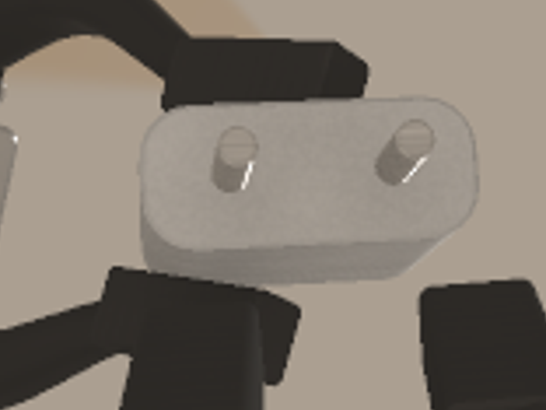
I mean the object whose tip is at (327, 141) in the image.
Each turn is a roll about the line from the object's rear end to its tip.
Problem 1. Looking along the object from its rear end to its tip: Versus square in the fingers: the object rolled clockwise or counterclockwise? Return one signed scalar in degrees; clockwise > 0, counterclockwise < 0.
20

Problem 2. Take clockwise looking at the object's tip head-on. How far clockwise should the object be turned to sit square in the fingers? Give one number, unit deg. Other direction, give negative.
20

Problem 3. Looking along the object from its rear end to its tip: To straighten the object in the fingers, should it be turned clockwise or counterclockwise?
counterclockwise

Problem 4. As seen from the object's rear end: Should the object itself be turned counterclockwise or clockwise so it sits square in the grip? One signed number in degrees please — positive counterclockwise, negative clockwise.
20
